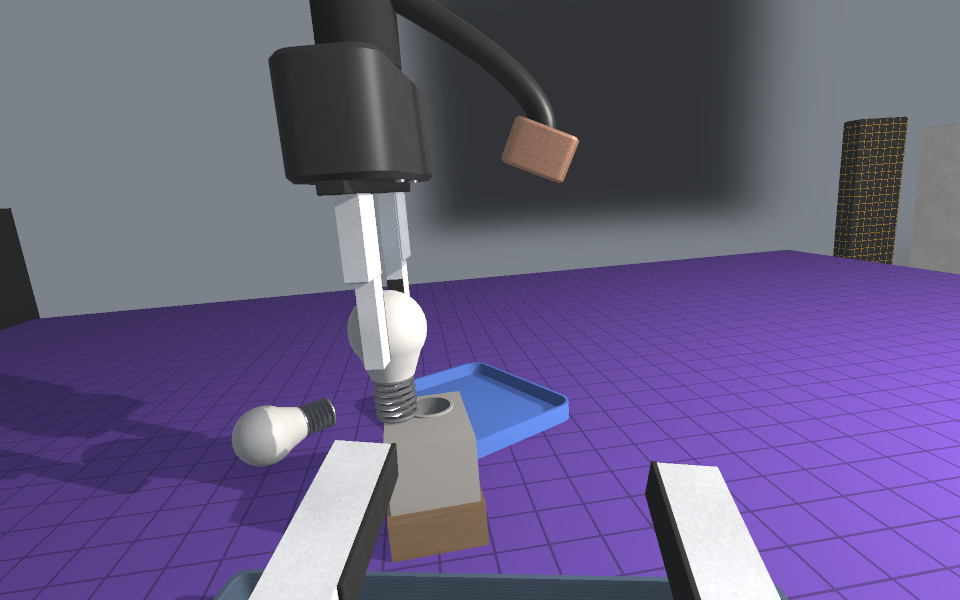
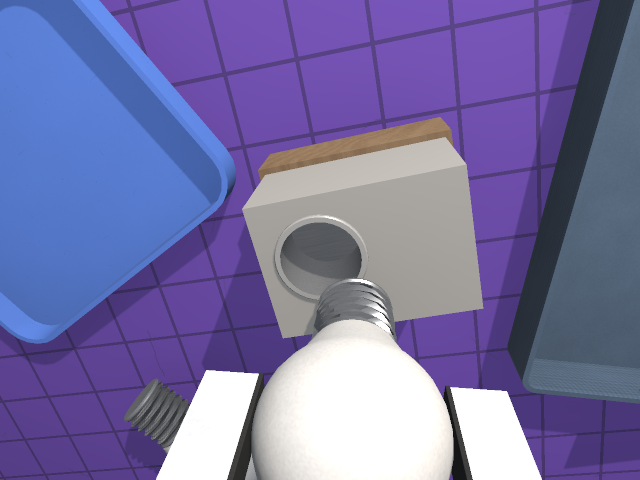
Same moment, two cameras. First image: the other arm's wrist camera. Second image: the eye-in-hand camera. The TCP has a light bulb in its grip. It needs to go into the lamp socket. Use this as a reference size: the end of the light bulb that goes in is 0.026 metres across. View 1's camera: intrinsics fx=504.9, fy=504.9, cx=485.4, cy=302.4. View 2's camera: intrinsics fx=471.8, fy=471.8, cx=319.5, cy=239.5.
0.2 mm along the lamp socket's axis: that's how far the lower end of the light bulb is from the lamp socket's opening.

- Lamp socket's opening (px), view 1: (429, 405)
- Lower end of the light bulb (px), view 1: (397, 414)
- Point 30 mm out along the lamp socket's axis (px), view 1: (424, 361)
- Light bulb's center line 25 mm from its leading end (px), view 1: (393, 376)
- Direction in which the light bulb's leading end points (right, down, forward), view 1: [0.07, 0.97, 0.22]
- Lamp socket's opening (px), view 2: (320, 260)
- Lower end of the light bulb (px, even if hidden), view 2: (354, 309)
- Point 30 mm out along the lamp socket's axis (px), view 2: (311, 310)
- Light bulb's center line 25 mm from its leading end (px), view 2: (353, 355)
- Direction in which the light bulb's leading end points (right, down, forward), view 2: [0.08, -0.41, 0.91]
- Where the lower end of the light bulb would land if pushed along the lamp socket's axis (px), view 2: (354, 308)
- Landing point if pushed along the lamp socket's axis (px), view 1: (397, 414)
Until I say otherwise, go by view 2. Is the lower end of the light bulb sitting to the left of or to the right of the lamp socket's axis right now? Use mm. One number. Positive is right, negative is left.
12.9
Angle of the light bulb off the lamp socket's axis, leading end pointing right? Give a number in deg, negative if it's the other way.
0
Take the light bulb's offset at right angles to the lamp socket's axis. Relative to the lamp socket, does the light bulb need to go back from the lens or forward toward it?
Forward toward the lens, 17.1 mm.
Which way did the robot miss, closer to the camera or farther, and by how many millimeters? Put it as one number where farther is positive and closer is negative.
+17.1 mm
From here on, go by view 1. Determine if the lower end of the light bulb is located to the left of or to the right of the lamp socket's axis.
Left
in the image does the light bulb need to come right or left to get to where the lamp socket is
right
